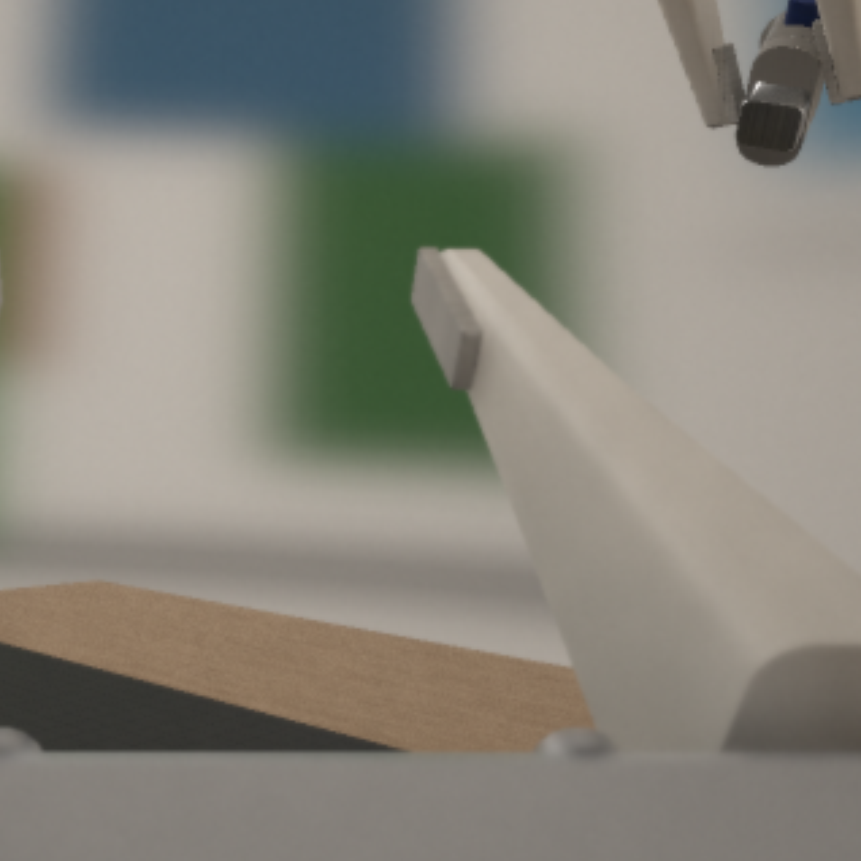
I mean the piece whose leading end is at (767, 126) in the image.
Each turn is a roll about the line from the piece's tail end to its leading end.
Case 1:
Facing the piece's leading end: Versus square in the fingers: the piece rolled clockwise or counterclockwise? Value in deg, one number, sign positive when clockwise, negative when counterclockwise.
26
